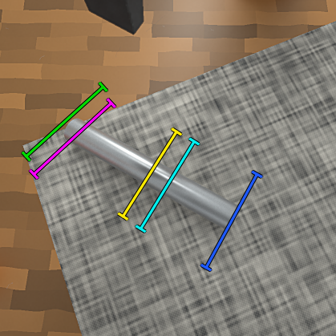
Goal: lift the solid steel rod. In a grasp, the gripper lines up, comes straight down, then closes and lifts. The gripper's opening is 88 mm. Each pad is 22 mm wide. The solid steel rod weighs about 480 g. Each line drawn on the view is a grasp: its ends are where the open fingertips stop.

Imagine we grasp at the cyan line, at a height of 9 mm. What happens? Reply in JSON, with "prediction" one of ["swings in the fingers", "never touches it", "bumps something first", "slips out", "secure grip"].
{"prediction": "secure grip"}
